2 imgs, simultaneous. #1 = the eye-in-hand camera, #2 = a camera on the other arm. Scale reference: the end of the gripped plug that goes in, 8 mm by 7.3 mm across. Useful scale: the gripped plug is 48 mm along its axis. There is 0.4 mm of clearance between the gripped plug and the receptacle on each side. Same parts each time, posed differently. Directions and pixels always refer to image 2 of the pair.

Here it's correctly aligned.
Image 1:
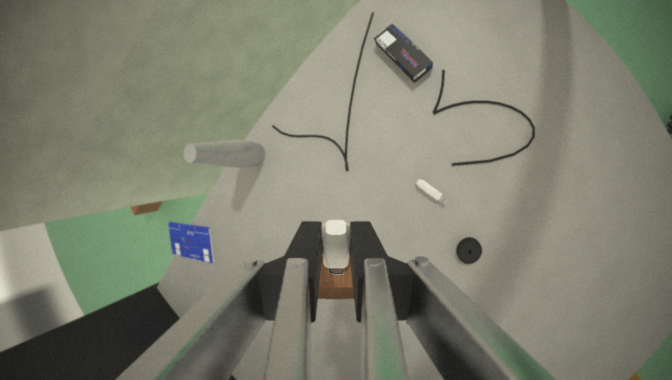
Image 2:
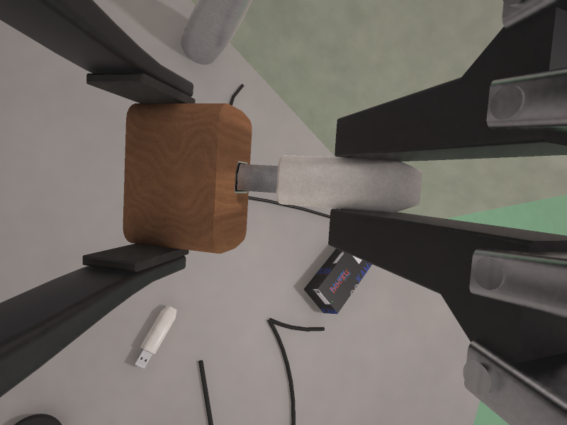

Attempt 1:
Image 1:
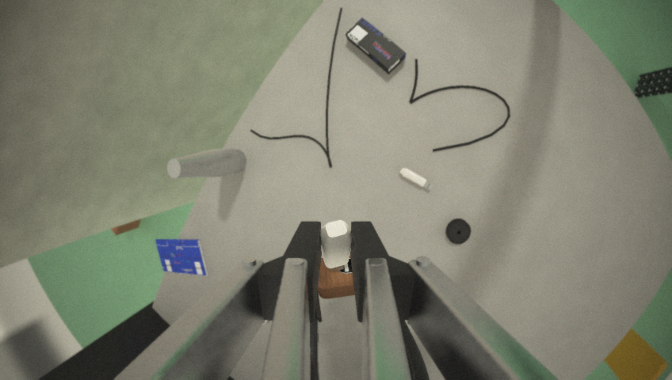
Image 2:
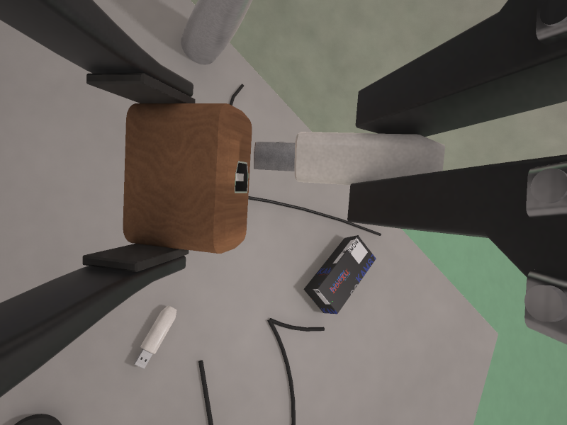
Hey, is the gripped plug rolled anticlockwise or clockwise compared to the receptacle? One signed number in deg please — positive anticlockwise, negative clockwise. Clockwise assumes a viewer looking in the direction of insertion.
8
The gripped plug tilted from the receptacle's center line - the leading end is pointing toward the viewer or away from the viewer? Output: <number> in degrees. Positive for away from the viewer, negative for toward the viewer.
1
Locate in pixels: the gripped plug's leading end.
(258, 154)
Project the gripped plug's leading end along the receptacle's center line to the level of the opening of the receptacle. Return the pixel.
(243, 154)

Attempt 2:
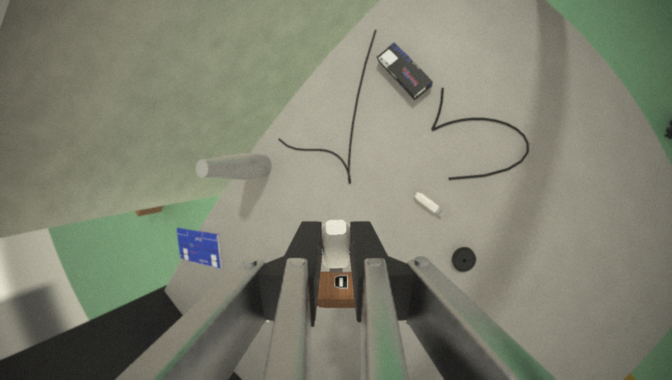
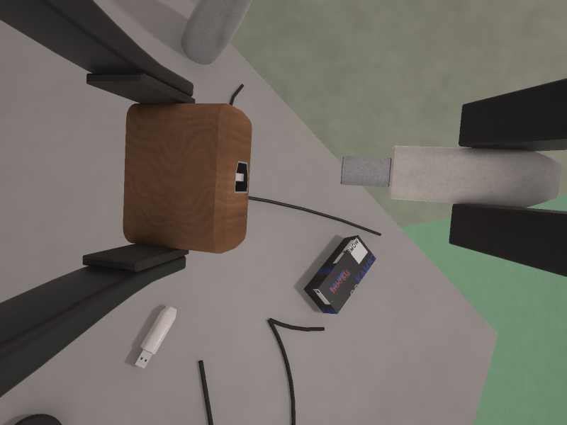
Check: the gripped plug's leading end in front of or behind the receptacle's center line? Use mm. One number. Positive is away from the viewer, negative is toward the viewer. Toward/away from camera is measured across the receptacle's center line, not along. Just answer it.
0.0
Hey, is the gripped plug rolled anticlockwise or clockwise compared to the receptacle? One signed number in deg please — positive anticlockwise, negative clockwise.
3
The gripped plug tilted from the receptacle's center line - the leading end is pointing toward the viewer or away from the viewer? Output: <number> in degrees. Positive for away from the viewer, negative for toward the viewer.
0
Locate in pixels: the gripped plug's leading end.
(343, 170)
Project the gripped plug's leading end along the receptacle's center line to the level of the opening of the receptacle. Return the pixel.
(242, 164)

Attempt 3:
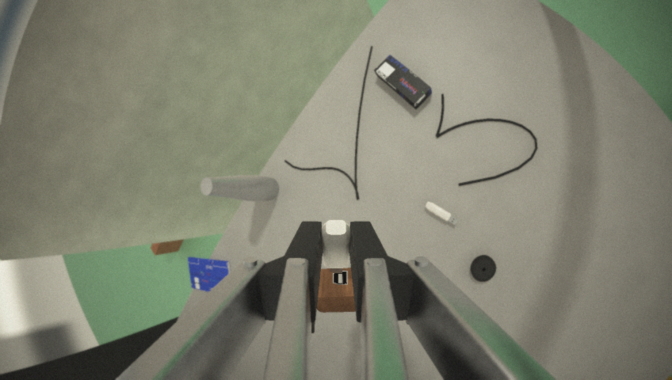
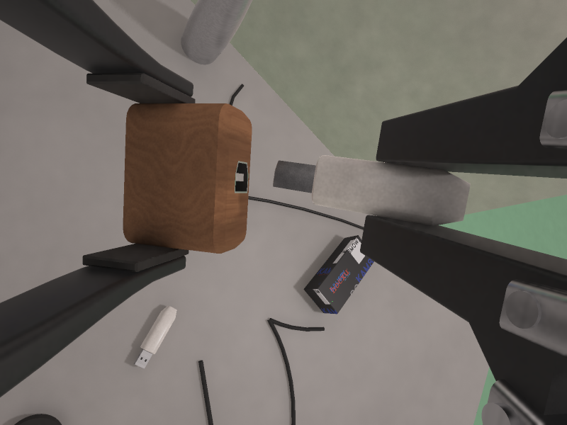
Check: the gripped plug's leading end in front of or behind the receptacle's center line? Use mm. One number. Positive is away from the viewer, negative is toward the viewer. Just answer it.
1.8
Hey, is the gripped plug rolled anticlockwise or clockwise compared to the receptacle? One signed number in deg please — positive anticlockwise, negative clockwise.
0
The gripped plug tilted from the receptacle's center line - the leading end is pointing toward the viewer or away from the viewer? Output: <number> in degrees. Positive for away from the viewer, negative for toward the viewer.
8
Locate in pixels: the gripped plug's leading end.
(280, 174)
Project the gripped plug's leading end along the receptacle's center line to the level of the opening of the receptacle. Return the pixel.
(244, 172)

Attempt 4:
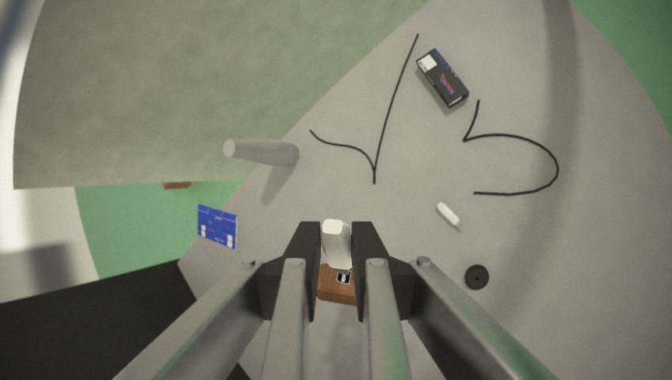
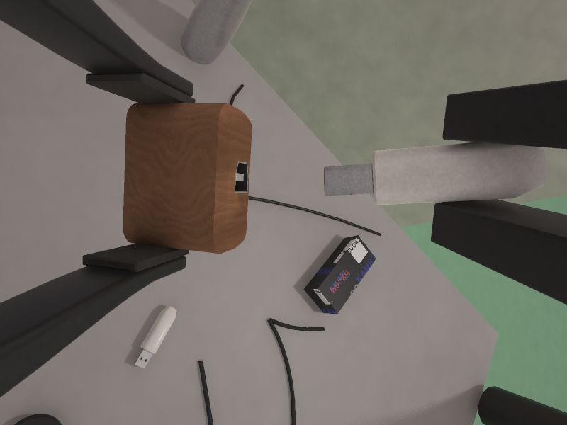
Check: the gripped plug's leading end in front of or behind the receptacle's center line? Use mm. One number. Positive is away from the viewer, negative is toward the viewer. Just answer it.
-3.2
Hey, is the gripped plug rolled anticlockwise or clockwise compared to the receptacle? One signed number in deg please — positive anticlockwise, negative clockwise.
0
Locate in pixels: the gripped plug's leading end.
(326, 181)
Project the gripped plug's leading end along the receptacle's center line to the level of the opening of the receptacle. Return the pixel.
(237, 176)

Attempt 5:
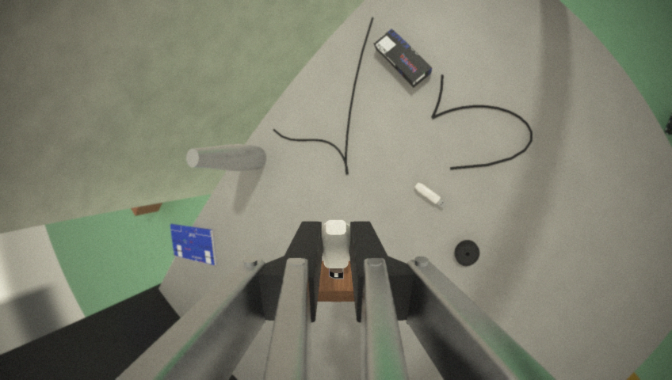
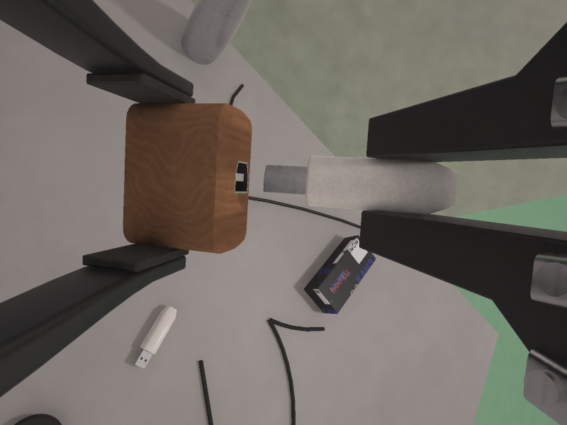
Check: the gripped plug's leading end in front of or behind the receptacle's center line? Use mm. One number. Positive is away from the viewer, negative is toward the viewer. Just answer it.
0.1
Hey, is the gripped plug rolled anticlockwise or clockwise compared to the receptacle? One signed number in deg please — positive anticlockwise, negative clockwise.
0
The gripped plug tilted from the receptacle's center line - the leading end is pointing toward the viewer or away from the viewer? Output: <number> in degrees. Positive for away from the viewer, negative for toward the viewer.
0
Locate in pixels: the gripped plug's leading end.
(268, 178)
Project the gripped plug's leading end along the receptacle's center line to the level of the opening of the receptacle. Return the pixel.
(241, 177)
